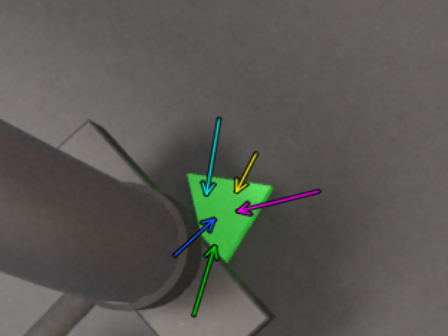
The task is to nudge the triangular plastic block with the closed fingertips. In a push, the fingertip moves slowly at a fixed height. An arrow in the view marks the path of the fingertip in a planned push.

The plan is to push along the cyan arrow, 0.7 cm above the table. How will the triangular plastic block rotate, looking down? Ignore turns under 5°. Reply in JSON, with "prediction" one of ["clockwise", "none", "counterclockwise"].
{"prediction": "counterclockwise"}
